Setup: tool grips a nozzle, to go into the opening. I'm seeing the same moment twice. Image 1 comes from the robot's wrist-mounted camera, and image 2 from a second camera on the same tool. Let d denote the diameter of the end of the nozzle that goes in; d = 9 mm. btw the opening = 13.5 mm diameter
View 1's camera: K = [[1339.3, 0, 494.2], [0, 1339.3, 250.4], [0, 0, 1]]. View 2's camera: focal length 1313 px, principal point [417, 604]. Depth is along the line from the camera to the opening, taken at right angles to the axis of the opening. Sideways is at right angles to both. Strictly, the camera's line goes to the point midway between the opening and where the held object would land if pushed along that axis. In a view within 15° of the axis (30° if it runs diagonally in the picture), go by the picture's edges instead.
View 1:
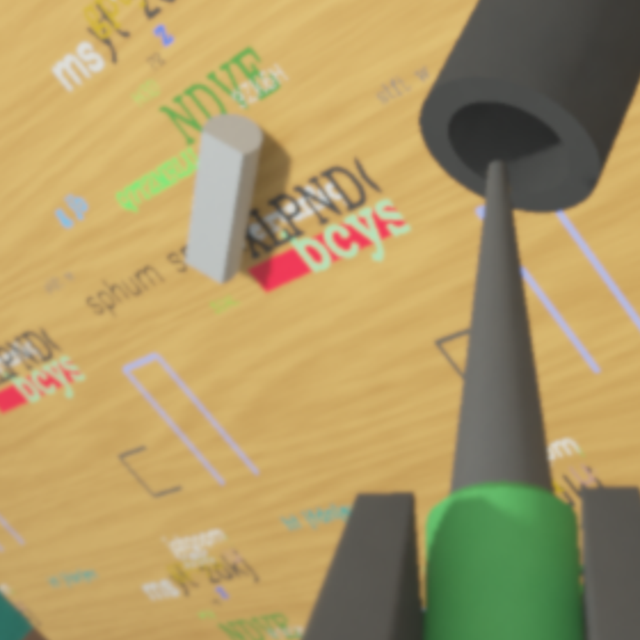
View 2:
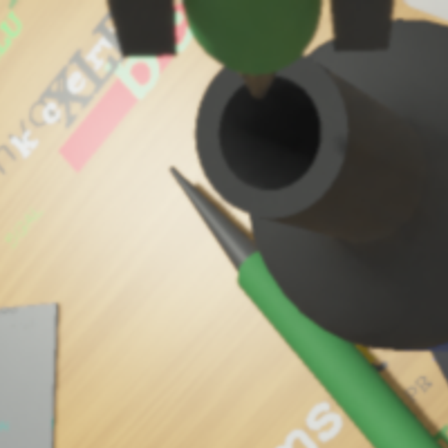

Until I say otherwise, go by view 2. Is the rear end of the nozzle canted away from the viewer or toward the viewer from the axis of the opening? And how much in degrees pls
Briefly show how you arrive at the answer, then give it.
Tip at [259, 90]
30 mm back along its center line: [254, 24]
If it were straight, that would be at [143, 31]
The difference has a component of 92.1 px toward the viewer
At about 9.86 px/mm, that's 92.1 / 9.86 = 9.3 mm
Its rear end leans asin(9.3 / 30) = 18° that way, so its tip points away from the viewer
Answer: 18° toward
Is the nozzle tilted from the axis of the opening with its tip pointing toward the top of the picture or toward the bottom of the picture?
down
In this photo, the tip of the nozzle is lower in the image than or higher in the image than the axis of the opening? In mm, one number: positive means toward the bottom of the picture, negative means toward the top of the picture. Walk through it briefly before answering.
Tip at [259, 90], opening at [269, 133]
Gap along the axis ≈ 5.8 mm
Pushed straight in, it lands at [276, 99]
Its miss has a component of 33.8 px toward the top of the picture
Scale that way ≈ 8.55 px/mm
Offset = 33.8 / 8.55 = 4.0 mm
Answer: -4.0
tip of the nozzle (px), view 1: [498, 167]
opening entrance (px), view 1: [508, 148]
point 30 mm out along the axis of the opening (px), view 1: [396, 383]
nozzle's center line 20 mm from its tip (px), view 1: [500, 336]
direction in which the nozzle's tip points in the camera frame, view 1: [-0.01, -0.80, 0.60]
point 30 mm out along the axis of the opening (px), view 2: [162, 87]
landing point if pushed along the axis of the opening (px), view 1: [517, 125]
